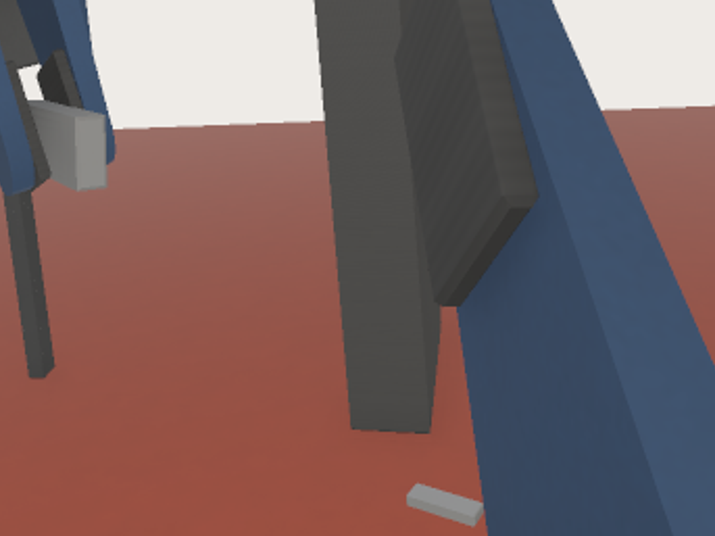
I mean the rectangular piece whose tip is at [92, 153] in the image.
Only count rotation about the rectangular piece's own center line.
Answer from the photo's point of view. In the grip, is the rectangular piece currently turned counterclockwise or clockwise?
Clockwise
